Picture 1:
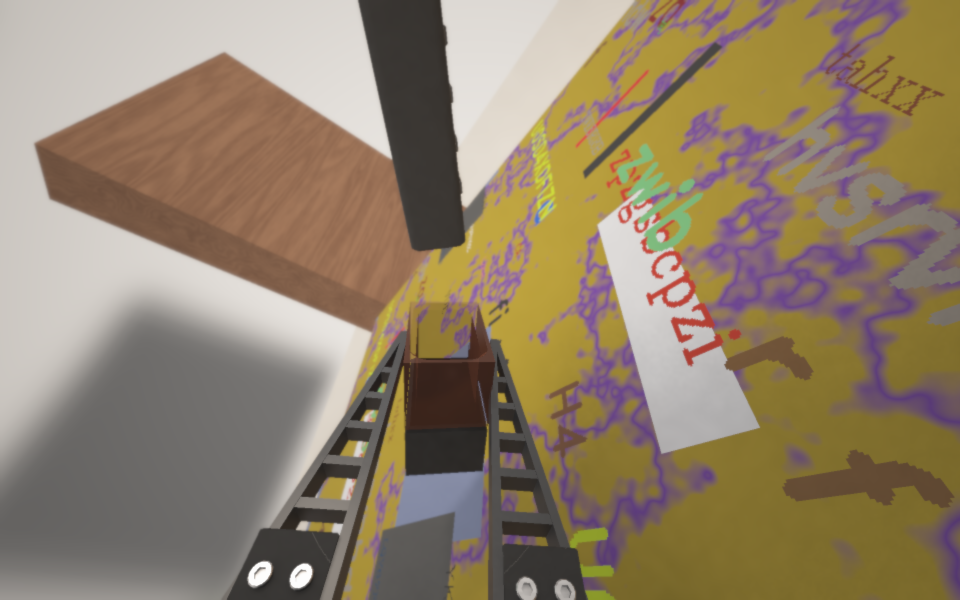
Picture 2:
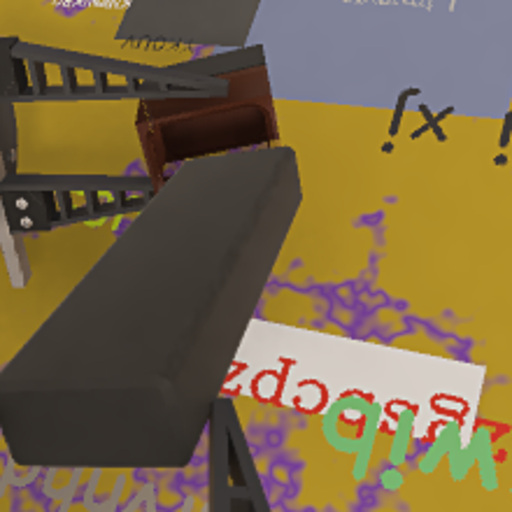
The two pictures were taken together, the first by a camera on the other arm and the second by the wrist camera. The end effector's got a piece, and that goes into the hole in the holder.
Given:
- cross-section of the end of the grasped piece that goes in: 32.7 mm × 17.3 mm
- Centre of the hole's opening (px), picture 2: (211, 150)
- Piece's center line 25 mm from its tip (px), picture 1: (425, 152)
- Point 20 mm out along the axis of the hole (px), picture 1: (449, 276)
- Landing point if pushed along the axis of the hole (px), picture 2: (238, 131)
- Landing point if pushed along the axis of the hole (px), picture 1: (435, 315)
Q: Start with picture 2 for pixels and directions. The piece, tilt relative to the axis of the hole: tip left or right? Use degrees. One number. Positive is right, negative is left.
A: 14
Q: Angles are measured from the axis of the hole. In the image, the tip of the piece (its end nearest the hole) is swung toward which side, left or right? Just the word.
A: right
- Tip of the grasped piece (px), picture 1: (437, 227)
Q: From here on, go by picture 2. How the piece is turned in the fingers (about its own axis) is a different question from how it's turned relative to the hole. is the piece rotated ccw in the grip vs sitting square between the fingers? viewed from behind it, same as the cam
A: yes
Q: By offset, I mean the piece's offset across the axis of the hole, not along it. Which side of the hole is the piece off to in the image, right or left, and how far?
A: Right, 8.8 mm
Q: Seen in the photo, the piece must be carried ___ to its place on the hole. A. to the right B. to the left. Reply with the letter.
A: B
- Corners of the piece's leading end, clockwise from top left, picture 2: (187, 162), (290, 148), (299, 199), (198, 210)
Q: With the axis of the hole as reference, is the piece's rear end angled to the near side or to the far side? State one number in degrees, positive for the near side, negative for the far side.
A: 8
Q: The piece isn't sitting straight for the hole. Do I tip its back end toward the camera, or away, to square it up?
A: Away
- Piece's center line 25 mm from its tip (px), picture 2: (222, 212)
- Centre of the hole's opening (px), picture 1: (447, 327)
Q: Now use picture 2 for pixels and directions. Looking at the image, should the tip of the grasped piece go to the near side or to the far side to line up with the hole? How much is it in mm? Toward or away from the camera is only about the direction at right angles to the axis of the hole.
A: Far side, 5.7 mm
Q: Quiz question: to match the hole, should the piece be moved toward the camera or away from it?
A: Away from it
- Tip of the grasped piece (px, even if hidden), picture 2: (242, 180)
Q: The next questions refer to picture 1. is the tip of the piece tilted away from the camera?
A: yes
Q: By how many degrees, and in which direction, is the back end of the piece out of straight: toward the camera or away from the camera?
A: 13°, toward the camera
